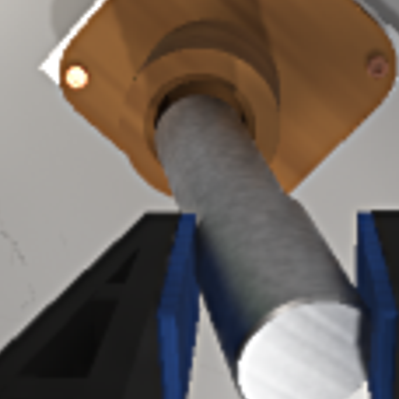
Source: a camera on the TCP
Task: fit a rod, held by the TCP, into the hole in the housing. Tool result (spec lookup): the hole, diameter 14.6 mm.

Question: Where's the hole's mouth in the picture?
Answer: (199, 127)
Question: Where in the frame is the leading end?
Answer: (196, 130)
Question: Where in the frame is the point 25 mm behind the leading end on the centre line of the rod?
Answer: (233, 208)
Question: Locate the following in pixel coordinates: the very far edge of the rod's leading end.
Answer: (188, 158)
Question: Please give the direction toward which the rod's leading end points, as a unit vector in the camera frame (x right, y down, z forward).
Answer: [-0.28, -0.42, 0.87]
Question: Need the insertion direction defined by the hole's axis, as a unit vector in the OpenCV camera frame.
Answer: [-0.01, -0.30, 0.95]
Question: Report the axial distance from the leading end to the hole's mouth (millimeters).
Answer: 1.6 mm
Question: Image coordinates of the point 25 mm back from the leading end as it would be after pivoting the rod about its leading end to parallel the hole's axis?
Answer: (180, 187)
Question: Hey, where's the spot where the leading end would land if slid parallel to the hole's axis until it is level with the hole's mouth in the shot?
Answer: (196, 127)
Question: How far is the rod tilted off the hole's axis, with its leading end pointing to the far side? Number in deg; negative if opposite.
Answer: -3
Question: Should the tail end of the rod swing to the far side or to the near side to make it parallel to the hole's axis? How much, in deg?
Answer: near side, 3°
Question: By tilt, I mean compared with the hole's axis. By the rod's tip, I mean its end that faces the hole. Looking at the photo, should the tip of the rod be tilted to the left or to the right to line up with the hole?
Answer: To the right.
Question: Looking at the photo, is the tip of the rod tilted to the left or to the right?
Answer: To the left.
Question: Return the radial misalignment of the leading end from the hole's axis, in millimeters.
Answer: 0.4 mm
